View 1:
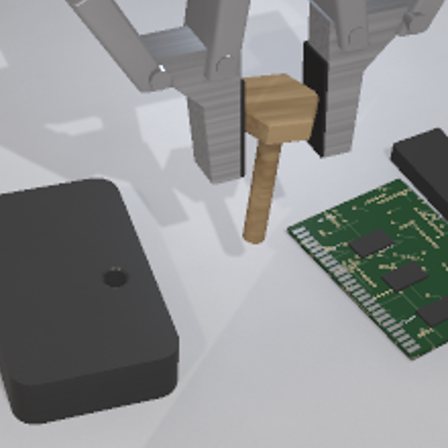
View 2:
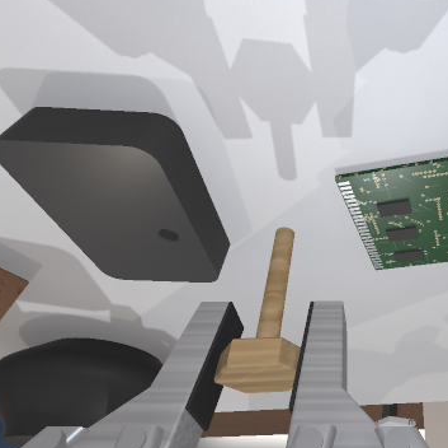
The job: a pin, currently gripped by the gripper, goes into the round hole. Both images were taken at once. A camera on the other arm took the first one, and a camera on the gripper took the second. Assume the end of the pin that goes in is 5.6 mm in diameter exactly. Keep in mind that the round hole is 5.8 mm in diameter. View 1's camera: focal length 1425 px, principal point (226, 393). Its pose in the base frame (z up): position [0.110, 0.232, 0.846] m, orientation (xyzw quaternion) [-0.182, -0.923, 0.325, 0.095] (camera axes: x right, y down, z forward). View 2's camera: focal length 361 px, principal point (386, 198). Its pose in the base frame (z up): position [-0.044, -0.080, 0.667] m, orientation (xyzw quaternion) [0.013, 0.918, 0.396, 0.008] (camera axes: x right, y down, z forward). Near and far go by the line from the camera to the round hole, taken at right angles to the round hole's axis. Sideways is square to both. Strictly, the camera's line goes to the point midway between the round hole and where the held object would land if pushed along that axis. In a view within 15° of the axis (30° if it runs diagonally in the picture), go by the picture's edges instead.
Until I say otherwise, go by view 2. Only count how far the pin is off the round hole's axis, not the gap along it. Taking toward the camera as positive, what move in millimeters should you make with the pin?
-19.9 mm
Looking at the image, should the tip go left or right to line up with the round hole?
Left
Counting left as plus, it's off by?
-31.2 mm
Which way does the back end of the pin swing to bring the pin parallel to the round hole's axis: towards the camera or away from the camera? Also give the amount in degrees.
2.7° away
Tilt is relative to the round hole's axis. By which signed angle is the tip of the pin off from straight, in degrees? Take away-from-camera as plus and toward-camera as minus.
+2.7°
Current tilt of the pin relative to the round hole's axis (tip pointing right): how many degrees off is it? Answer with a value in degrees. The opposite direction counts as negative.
-2.9
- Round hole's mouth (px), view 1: (115, 277)
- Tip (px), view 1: (253, 236)
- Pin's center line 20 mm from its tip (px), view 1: (264, 173)
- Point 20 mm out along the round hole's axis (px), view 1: (115, 216)
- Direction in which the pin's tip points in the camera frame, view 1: [-0.11, 0.66, 0.74]
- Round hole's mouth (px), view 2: (168, 236)
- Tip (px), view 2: (285, 233)
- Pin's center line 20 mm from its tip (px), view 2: (275, 291)
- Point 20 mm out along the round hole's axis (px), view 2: (137, 294)
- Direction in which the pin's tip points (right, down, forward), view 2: [-0.06, -0.71, 0.70]
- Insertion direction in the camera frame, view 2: [0.00, -0.73, 0.69]
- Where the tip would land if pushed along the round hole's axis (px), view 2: (285, 232)
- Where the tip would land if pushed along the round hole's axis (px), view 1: (253, 237)
